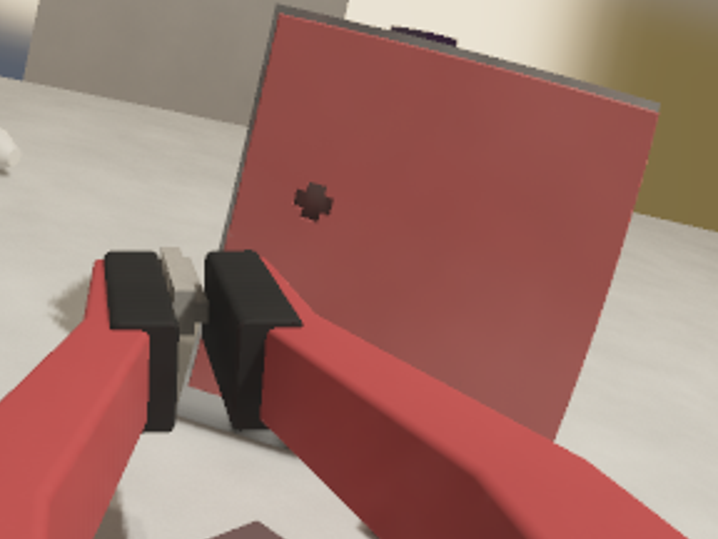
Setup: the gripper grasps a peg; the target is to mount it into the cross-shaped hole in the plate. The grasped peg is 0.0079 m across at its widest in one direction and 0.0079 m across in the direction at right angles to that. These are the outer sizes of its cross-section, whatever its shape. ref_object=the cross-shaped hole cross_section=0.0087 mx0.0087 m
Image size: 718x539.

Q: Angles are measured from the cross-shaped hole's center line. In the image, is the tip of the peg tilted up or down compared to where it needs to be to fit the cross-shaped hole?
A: up

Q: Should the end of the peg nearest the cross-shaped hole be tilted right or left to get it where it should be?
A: right

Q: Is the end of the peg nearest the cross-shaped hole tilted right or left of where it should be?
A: left

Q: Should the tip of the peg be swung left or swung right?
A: It should be swung right.

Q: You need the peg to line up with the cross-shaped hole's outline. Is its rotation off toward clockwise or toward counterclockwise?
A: It's off toward counterclockwise.

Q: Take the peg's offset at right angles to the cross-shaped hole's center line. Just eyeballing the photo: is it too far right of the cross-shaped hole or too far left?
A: It's too far left.

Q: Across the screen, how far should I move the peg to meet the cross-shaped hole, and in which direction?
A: 23.9 mm to the right

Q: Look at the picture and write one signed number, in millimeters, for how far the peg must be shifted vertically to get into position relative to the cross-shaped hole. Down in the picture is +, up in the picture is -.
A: -7.6 mm
